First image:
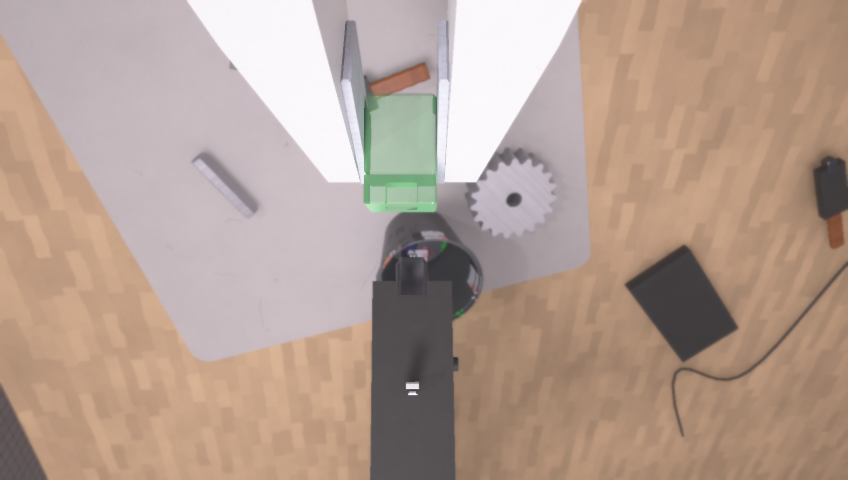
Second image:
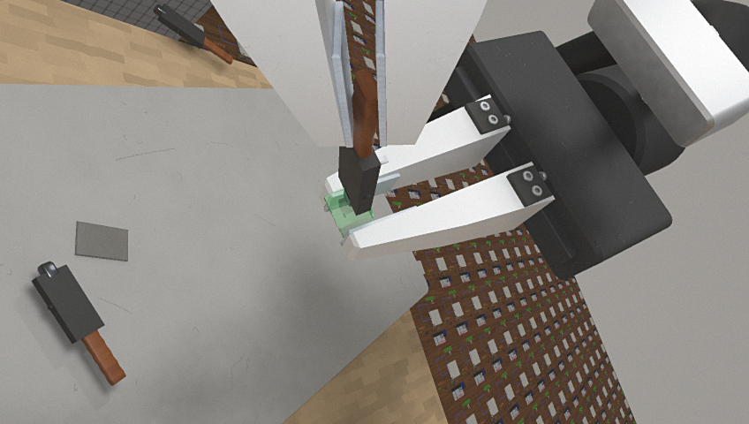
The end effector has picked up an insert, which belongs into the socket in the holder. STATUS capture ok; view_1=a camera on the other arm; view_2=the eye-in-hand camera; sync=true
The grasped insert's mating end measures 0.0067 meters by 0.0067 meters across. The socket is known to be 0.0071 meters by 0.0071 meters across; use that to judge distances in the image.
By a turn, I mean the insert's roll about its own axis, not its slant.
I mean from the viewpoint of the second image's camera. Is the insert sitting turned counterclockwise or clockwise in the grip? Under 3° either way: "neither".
counterclockwise

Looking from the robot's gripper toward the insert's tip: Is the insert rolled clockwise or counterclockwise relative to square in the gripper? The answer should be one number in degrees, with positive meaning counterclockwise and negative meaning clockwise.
24
